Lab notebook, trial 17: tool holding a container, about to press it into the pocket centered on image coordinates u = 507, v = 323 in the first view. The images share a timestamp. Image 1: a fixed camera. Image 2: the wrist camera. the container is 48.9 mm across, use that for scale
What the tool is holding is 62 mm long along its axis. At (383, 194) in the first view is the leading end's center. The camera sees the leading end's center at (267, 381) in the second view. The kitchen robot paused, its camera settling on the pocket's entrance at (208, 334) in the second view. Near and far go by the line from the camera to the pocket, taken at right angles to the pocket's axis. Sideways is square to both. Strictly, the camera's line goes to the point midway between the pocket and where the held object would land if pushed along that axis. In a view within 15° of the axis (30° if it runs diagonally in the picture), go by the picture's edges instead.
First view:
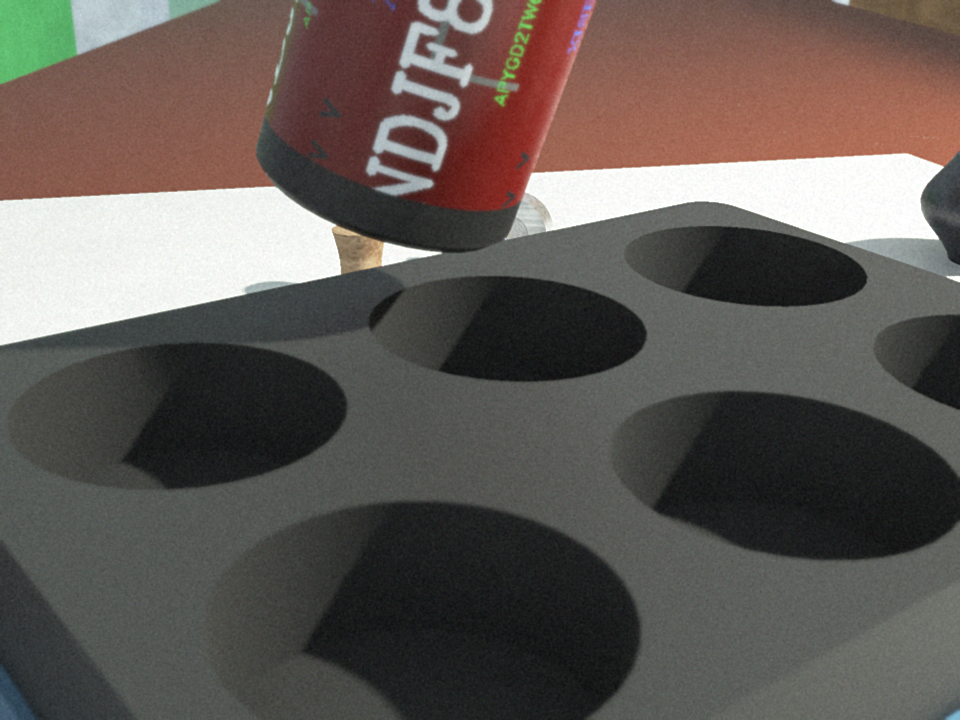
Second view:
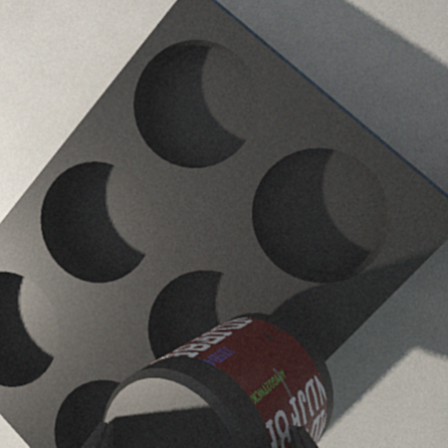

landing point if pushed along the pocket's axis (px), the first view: (382, 293)
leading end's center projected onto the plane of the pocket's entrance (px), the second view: (274, 360)
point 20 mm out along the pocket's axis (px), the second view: (195, 351)

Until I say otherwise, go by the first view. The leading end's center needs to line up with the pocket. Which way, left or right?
right

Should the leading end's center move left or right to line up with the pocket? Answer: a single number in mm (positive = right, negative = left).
23.6
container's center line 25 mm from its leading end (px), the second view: (234, 409)

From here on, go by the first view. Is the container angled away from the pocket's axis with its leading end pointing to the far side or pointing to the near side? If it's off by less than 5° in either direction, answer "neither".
neither

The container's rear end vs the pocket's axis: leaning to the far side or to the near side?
near side
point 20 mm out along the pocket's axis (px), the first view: (513, 218)
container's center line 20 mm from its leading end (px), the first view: (415, 93)

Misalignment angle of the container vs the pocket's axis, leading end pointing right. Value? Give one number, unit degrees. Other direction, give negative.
-16
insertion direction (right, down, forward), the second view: [0.27, -0.02, 0.96]

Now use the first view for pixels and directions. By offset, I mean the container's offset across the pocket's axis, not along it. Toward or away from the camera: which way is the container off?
Away from the camera

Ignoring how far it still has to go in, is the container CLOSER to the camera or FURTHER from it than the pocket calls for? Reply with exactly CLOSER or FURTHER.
FURTHER

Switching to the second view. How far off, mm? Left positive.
-26.7 mm

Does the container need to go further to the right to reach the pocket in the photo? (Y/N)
N
